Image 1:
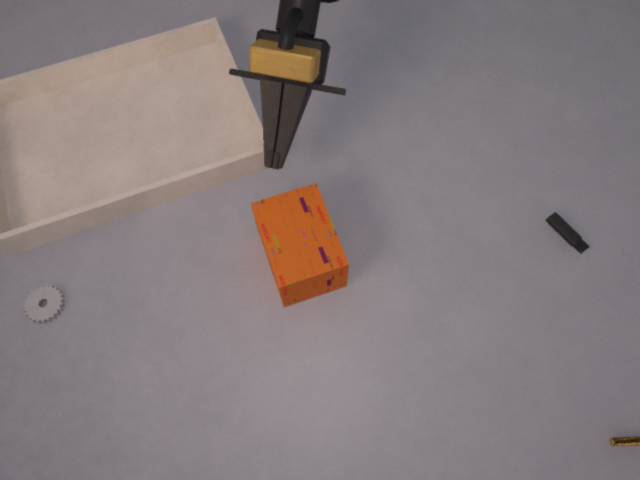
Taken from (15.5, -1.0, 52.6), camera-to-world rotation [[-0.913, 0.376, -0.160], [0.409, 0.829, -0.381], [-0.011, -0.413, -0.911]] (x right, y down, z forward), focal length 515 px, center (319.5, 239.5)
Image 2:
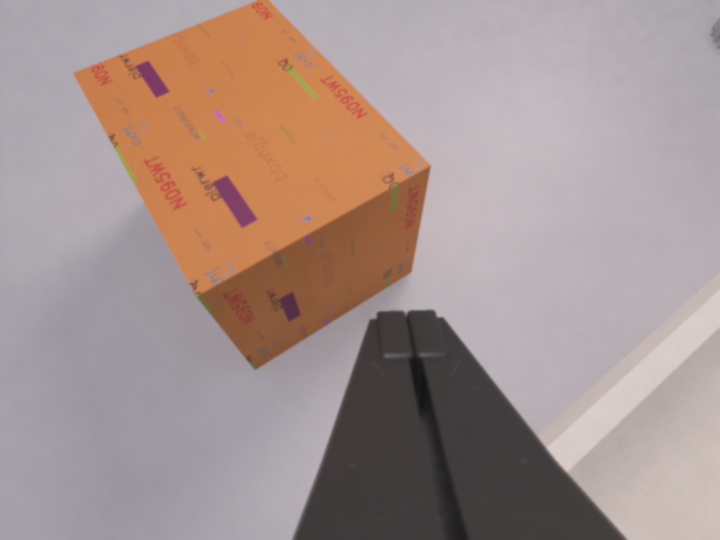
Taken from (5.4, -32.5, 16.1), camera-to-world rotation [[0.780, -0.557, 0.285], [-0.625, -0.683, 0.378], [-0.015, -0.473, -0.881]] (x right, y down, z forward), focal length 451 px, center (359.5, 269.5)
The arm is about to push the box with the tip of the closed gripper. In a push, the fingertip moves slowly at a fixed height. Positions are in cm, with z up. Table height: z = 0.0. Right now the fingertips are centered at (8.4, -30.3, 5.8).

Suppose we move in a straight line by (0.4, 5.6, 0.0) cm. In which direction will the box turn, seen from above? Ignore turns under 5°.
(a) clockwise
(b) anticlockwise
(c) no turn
c

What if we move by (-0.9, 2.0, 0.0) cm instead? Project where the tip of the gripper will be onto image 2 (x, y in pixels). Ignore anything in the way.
(325, 303)
